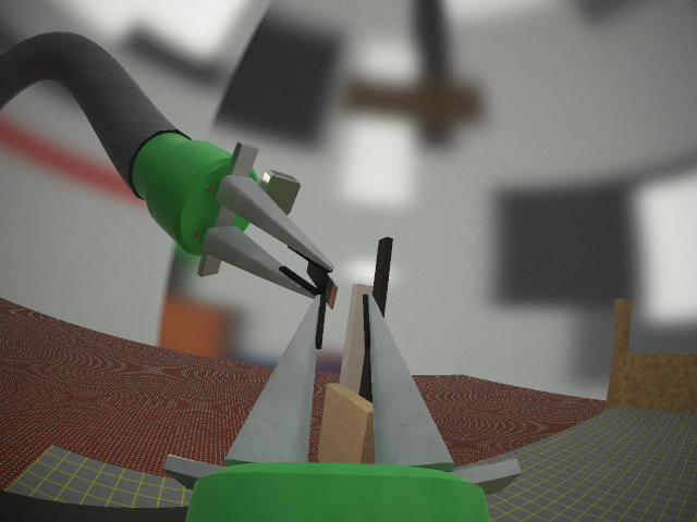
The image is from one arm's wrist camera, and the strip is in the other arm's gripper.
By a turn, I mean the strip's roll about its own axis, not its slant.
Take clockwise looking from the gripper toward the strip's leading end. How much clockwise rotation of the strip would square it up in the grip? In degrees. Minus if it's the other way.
-12
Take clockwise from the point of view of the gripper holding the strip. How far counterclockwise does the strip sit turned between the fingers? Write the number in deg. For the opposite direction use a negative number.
-12
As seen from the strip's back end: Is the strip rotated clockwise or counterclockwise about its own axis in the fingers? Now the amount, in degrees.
clockwise, 12°
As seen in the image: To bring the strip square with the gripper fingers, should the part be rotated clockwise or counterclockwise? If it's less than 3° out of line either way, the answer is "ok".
clockwise
